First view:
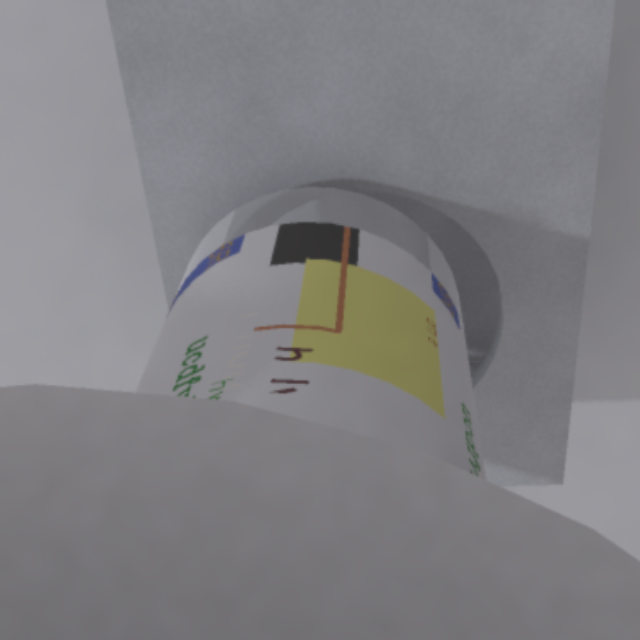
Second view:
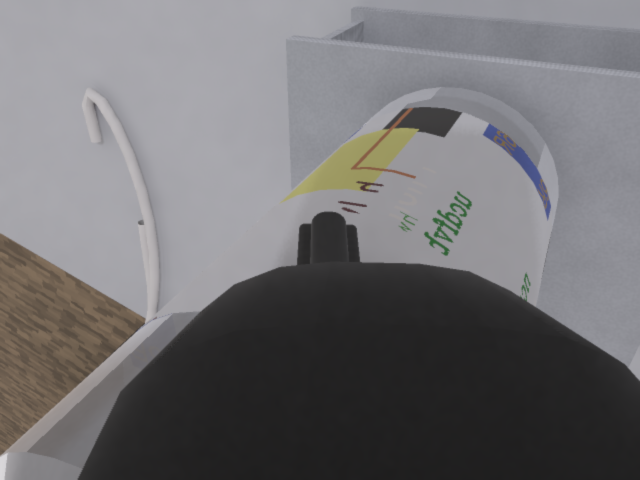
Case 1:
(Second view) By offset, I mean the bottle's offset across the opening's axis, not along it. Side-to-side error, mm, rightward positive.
2.3 mm

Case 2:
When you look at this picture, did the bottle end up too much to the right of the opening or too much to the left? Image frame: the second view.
right

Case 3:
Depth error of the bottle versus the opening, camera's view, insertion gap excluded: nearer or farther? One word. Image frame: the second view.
nearer

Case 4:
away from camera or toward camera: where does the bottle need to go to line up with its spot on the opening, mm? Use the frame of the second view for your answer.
away from camera, 9.9 mm

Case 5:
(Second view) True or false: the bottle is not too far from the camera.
True
